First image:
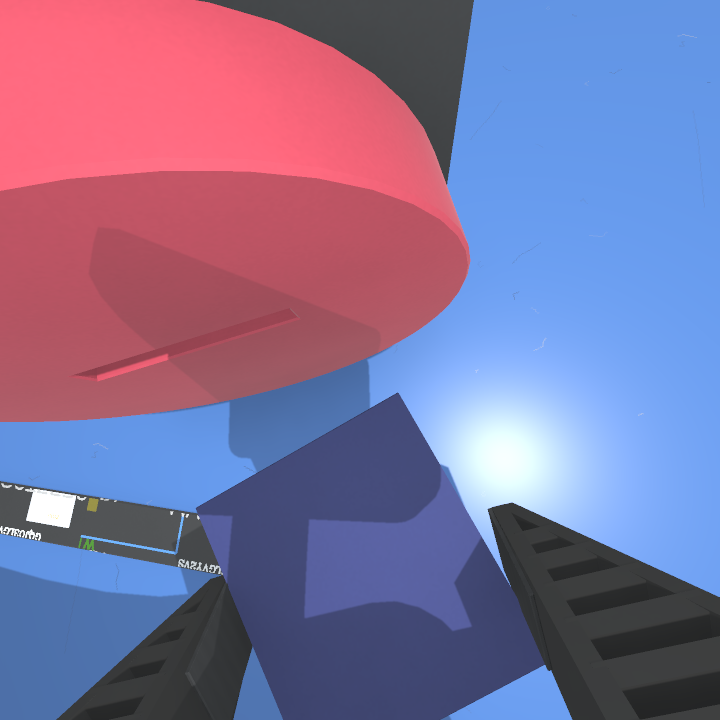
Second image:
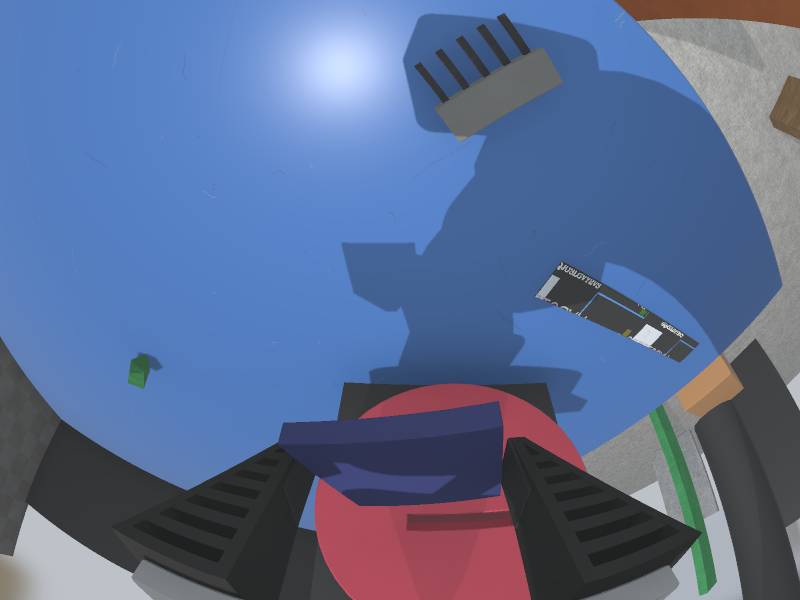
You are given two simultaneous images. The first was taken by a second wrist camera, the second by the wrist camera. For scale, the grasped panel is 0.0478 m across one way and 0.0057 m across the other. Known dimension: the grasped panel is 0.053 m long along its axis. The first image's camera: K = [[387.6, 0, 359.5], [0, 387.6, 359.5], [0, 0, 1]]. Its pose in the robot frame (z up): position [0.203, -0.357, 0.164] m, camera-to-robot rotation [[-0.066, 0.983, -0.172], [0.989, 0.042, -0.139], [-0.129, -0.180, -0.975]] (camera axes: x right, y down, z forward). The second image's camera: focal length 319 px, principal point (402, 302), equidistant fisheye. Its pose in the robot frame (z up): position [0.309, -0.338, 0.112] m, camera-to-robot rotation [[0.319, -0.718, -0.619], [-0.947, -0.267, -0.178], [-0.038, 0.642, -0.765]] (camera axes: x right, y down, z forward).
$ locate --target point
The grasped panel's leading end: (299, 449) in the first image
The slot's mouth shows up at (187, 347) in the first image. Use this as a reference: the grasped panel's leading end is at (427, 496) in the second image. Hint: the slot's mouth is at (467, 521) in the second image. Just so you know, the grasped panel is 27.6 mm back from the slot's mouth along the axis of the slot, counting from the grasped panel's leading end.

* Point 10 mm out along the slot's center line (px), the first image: (195, 391)
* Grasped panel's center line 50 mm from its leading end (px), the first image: (422, 698)
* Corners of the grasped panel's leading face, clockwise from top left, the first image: (195, 507), (398, 392), (399, 394), (209, 502)
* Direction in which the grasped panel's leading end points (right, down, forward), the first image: [-0.48, -0.85, 0.22]
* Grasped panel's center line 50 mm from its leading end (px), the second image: (384, 434)
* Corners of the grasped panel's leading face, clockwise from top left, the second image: (361, 491), (498, 480), (500, 495), (359, 506)
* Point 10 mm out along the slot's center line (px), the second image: (472, 516)
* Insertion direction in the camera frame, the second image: [0.01, 0.77, 0.64]
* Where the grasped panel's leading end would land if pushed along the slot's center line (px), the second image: (423, 512)
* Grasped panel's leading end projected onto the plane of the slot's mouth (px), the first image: (271, 328)

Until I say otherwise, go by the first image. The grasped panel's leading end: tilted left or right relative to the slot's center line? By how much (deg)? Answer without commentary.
Left, 13°

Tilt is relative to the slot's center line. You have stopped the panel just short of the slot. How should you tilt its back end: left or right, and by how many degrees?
Left, 13°

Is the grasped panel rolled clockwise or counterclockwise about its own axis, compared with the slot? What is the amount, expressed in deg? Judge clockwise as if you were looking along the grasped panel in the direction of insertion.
Counterclockwise, 1°

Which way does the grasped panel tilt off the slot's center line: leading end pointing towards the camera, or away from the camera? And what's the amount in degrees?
Away, 5°

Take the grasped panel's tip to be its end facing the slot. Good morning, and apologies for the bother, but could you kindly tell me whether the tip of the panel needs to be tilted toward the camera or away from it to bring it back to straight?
Toward

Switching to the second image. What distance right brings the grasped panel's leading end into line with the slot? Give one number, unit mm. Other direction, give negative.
+17.9

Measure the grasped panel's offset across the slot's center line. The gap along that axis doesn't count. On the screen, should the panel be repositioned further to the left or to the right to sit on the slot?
It should be repositioned further to the right.
